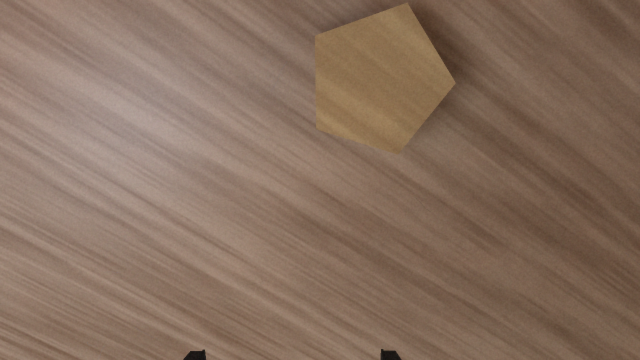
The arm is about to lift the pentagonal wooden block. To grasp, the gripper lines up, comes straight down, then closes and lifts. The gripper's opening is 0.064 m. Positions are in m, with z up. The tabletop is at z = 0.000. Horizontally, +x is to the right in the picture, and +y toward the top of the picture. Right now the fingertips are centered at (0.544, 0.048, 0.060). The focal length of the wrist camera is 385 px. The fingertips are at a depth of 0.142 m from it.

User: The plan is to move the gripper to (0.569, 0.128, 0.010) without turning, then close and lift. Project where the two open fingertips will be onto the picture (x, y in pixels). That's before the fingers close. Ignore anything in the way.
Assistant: (278, 117) and (431, 116)

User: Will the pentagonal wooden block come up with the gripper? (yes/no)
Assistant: yes

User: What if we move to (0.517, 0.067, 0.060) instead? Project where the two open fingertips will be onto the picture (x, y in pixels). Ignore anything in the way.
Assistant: (124, 315) and (306, 314)

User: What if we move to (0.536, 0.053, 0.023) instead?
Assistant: (210, 287) and (351, 287)

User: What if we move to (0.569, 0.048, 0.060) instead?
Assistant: (275, 358) and (449, 357)

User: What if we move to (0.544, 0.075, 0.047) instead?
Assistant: (208, 276) and (378, 275)

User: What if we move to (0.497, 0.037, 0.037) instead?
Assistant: (114, 338) and (262, 338)
